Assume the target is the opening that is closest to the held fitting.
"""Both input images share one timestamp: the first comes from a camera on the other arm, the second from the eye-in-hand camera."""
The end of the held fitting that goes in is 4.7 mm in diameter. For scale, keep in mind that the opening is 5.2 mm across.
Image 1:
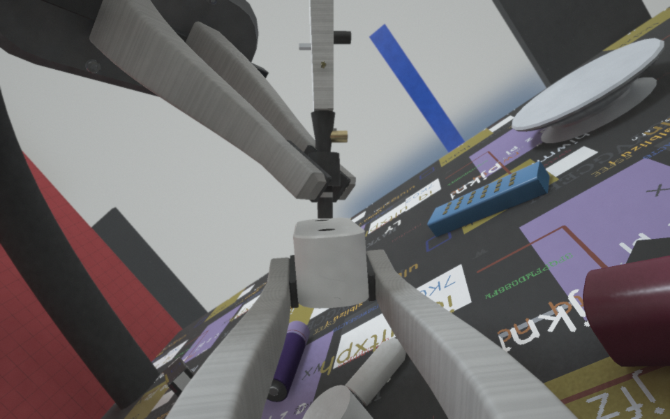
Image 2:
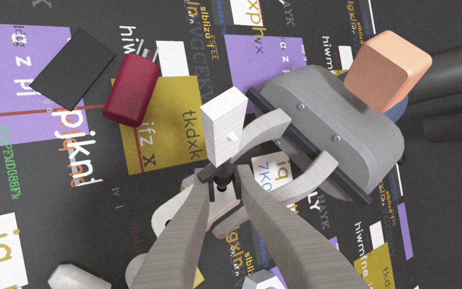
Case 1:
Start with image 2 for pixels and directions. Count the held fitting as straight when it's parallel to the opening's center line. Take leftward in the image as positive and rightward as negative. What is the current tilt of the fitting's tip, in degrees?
-4°
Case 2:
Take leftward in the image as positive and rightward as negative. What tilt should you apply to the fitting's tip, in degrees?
4°
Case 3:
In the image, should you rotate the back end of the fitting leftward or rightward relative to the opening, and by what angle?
Rightward, 4°
